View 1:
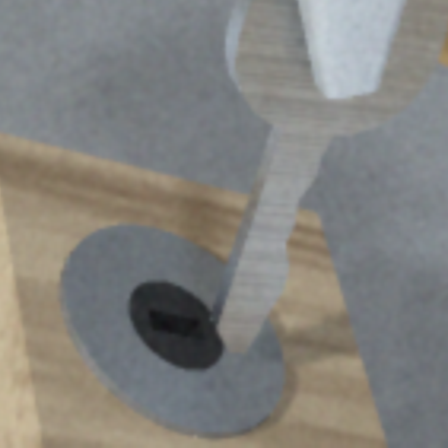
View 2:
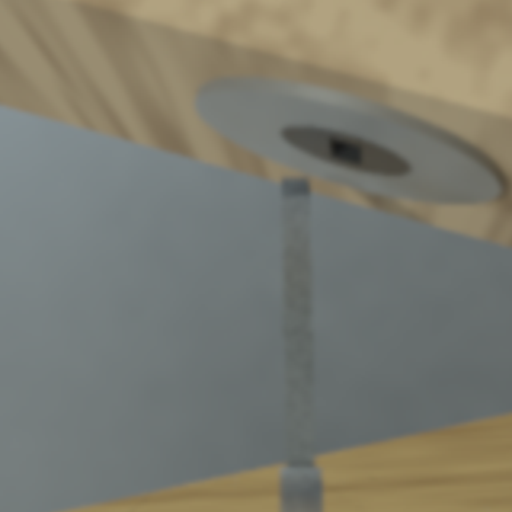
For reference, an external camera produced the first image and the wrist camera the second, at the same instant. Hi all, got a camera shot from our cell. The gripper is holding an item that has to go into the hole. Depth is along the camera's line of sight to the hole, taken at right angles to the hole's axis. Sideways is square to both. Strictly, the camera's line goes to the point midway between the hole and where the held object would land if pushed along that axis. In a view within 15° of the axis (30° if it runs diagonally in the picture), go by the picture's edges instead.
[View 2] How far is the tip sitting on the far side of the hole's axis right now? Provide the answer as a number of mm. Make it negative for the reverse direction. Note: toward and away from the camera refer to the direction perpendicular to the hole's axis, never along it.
5.6
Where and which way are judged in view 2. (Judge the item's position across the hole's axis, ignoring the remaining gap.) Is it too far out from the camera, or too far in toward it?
Too far out from the camera, 5.6 mm.
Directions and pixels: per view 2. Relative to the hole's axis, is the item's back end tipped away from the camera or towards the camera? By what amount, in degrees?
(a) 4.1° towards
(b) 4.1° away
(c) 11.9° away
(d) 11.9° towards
d
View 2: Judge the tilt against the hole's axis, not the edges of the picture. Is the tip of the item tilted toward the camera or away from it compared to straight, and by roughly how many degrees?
Away from the camera, 11.9°
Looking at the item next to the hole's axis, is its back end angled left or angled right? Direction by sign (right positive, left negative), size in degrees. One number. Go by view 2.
16.6
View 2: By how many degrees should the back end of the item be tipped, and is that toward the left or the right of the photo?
16.6°, toward the left.
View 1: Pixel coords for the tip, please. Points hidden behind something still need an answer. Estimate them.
x=233, y=346
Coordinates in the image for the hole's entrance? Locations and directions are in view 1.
x=176, y=325
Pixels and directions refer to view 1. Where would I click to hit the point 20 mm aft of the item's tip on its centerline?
x=283, y=197
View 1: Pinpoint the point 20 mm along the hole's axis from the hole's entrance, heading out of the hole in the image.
x=265, y=215
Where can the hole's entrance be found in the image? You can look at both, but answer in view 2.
x=345, y=151
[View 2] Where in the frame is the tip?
x=295, y=181
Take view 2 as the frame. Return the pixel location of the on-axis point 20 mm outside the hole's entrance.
x=286, y=351
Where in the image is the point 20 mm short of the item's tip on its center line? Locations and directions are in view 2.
x=299, y=375
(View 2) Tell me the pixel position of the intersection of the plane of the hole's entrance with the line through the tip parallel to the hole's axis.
x=304, y=152
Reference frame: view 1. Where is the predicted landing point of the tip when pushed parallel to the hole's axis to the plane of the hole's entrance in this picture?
x=220, y=362
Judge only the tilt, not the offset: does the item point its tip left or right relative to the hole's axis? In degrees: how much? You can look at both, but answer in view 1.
19.0° right
